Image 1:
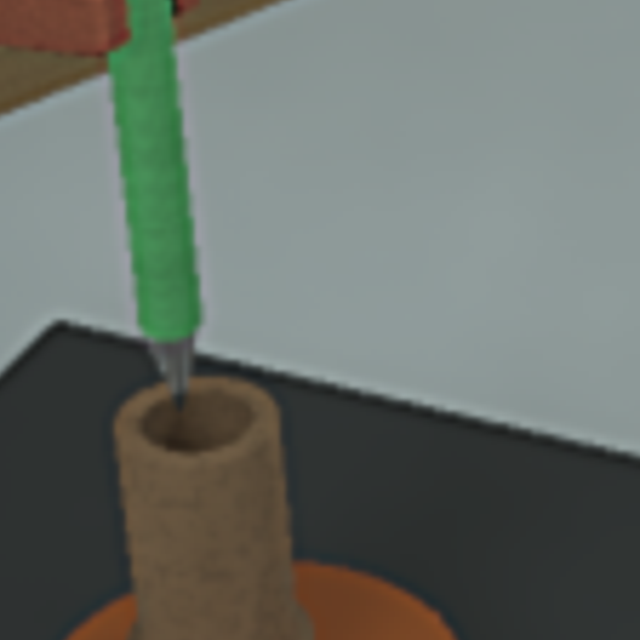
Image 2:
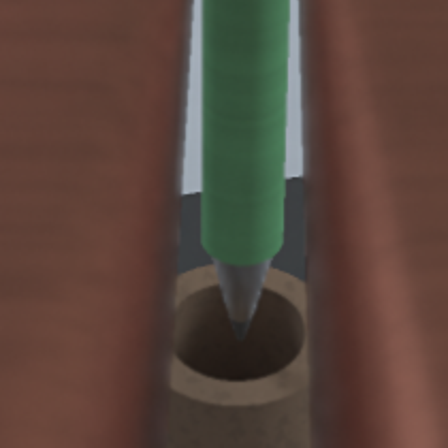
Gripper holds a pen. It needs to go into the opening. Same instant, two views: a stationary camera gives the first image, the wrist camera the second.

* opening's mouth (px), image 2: [236, 330]
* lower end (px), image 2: [240, 337]
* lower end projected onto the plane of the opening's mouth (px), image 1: [181, 416]
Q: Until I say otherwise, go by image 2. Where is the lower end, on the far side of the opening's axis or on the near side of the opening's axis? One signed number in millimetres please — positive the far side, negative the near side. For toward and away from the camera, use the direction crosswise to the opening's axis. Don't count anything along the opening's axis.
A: -2
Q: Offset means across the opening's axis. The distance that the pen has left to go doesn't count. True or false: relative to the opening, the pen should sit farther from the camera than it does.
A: True
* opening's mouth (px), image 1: [196, 421]
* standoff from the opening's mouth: 1 mm
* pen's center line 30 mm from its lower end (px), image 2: [244, 100]
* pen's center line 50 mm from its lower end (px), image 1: [143, 69]
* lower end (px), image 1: [180, 409]
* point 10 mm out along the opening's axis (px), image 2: [237, 256]
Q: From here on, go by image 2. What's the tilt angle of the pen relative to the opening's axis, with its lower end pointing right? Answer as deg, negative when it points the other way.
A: 0
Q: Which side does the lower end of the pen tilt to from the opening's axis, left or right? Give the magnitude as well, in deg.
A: 0 deg
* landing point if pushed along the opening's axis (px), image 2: [240, 346]
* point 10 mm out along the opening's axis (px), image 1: [189, 356]
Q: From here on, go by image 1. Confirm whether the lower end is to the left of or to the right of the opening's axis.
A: left
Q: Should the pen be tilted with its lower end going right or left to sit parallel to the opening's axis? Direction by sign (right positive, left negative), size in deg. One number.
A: 0
